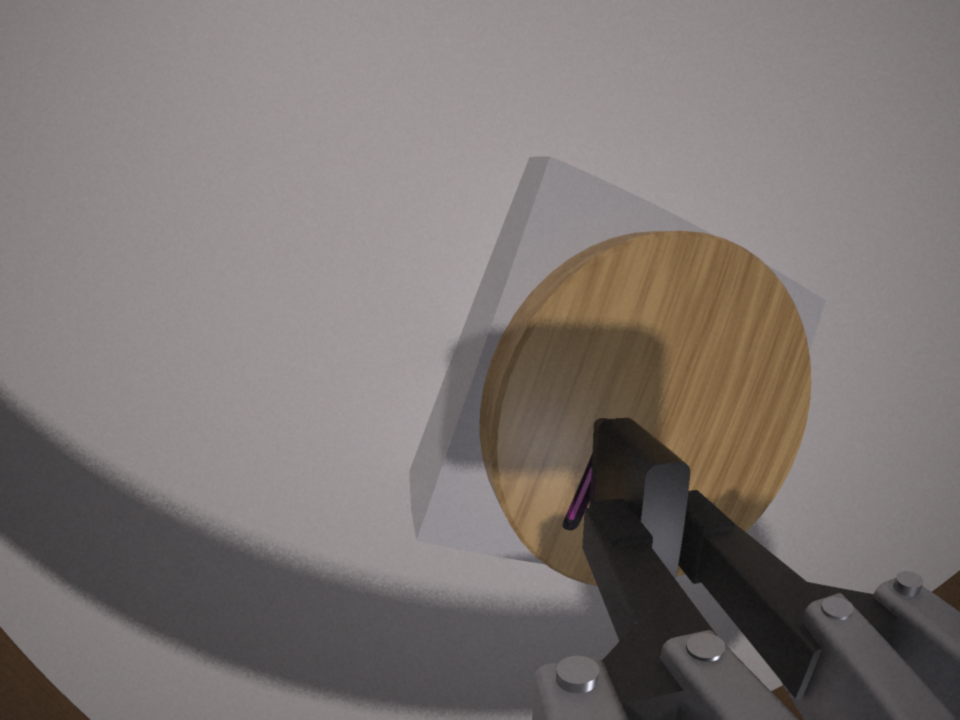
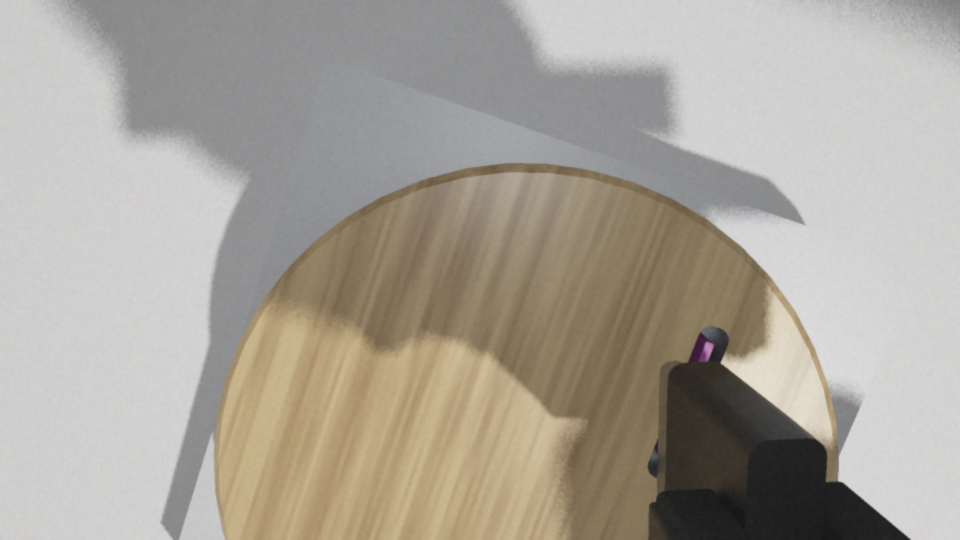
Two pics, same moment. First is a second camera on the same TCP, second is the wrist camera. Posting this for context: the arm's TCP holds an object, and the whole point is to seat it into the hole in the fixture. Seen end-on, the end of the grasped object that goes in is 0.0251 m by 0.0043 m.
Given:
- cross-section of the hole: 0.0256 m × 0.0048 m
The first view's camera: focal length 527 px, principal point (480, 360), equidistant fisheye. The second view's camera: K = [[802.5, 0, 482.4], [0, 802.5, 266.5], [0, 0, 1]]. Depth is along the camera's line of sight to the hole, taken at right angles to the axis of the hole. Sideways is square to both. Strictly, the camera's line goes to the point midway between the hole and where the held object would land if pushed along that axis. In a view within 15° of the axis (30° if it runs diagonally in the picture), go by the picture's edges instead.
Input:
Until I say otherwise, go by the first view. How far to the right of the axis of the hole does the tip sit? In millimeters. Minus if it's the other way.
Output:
+5.4
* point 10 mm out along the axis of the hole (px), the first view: (603, 504)
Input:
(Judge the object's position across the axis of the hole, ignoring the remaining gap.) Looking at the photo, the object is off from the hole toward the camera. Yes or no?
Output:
Yes
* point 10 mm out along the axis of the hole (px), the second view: (703, 426)
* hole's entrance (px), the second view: (687, 404)
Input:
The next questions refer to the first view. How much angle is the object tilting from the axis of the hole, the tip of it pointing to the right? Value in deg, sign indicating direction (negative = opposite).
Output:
+3
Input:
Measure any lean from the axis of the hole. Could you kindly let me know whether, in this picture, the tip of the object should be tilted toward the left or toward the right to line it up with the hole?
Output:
The tip should be tilted toward the left.
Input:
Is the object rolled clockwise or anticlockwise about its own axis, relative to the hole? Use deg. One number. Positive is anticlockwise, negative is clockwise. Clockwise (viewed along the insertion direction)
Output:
+20
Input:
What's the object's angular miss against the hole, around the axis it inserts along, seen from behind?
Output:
20 degrees counterclockwise
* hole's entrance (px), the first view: (587, 486)
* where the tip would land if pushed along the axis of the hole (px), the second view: (670, 436)
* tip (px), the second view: (671, 438)
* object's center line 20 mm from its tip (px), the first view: (627, 501)
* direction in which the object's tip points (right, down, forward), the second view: [-0.08, -0.18, 0.98]
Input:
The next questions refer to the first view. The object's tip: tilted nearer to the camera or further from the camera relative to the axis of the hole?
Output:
further
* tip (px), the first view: (599, 466)
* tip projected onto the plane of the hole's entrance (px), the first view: (598, 465)
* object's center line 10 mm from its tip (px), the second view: (693, 465)
